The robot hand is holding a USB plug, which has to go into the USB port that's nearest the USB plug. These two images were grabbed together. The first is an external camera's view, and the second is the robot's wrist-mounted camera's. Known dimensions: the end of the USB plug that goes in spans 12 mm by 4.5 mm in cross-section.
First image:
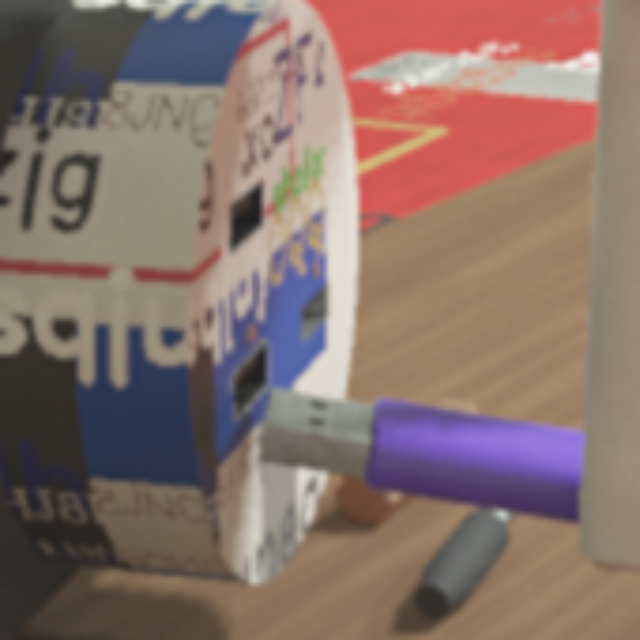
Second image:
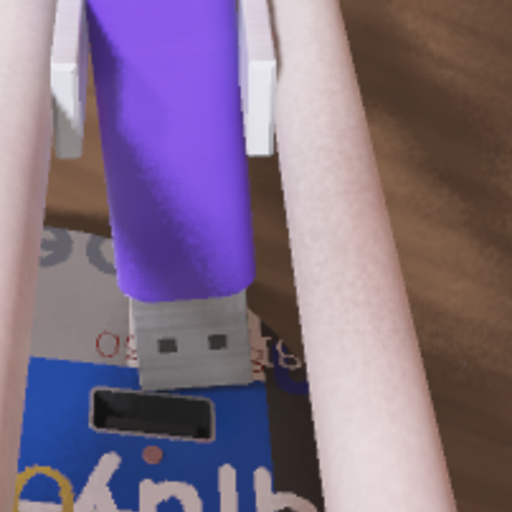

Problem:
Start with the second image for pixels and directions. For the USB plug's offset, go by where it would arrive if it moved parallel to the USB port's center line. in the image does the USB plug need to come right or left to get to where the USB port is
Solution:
left
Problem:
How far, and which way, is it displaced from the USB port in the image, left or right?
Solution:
3.7 mm right
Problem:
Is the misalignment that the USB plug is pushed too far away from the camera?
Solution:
Yes
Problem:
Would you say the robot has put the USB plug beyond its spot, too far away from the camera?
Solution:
Yes
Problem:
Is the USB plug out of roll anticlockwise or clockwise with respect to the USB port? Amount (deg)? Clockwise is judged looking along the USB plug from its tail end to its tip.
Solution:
0.0 degrees
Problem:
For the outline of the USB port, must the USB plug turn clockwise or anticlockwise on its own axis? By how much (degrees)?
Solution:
0.0 degrees
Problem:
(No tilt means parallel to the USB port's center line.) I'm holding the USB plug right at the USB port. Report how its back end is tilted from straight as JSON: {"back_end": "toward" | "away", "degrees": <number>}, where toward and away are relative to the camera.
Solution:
{"back_end": "away", "degrees": 8.2}
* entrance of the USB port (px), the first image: (250, 379)
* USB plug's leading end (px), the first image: (263, 423)
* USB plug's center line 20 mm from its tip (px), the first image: (441, 454)
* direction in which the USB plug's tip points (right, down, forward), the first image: [-0.99, -0.17, 0.00]
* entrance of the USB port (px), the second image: (152, 414)
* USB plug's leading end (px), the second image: (196, 375)
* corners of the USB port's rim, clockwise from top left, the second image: (94, 389), (210, 401), (212, 440), (92, 427)
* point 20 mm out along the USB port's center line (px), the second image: (181, 277)
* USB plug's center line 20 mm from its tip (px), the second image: (180, 214)
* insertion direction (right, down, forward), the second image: [-0.14, 0.85, 0.51]
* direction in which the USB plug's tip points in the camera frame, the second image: [0.09, 0.93, 0.35]
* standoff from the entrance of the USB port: 2.8 mm
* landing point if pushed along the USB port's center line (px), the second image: (192, 392)
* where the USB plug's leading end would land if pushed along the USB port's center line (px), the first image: (239, 421)
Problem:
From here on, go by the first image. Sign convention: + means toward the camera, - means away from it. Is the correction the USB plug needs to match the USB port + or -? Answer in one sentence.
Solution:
The correction is -.
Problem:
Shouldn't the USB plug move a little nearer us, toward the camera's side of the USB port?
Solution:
No
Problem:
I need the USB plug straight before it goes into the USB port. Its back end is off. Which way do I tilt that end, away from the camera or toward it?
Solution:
Toward the camera.
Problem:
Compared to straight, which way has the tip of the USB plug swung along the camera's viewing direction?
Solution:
Toward the camera
